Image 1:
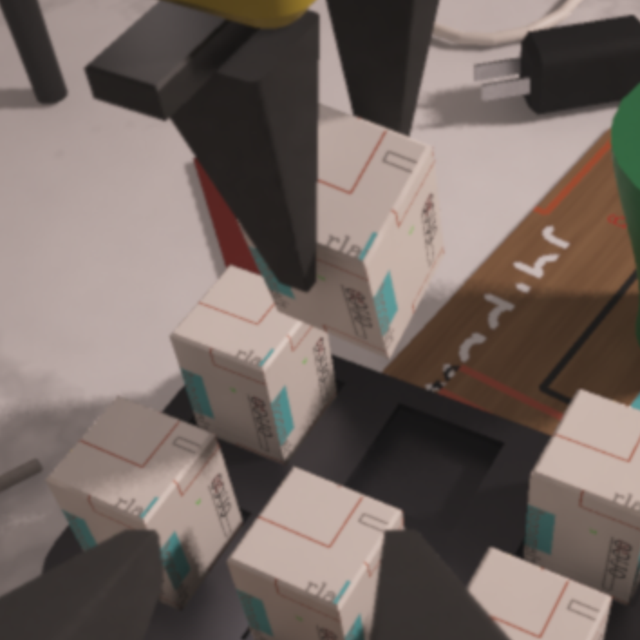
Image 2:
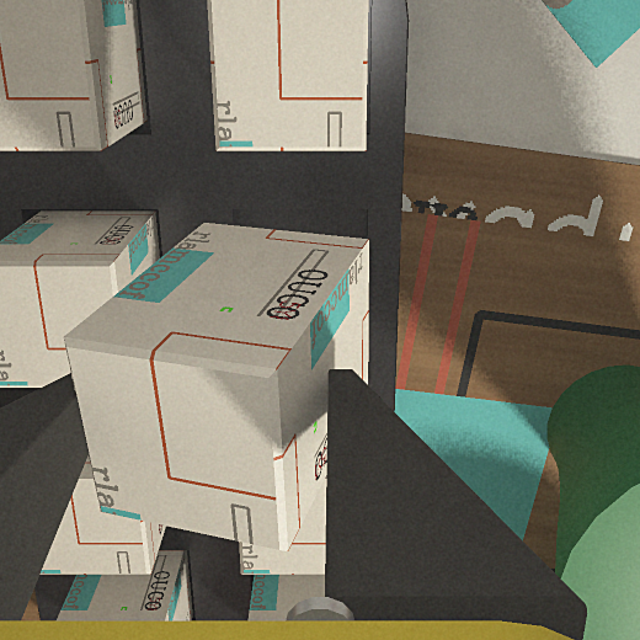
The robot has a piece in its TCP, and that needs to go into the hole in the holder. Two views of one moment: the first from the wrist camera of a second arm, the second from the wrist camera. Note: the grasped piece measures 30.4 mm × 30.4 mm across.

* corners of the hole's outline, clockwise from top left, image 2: (230, 209), (368, 209), (365, 335), (237, 335)
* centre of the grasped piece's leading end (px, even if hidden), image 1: (362, 284)
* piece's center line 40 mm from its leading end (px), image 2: (194, 429)
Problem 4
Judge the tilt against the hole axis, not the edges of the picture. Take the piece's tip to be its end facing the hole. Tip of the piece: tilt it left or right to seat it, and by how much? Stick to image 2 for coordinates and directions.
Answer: Left by 16°
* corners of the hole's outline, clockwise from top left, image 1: (399, 402), (505, 442), (451, 533), (341, 488)
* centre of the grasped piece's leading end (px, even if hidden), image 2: (289, 306)
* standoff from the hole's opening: 63.8 mm
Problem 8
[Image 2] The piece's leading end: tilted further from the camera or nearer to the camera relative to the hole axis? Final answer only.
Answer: nearer
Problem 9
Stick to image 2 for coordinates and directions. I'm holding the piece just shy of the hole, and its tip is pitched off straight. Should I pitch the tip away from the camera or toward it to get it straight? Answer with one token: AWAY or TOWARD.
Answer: AWAY
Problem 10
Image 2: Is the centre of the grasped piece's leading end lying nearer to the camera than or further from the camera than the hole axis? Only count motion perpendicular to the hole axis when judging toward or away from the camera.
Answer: nearer
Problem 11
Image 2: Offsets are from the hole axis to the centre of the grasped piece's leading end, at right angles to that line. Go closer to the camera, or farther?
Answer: Farther.
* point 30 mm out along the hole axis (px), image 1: (420, 397)
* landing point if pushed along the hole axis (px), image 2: (301, 218)
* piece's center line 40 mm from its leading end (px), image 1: (337, 193)
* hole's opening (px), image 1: (424, 465)
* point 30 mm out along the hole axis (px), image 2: (295, 315)
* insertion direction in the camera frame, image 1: [0.03, 0.56, 0.83]
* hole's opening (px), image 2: (300, 274)
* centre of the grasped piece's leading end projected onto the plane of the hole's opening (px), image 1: (379, 445)
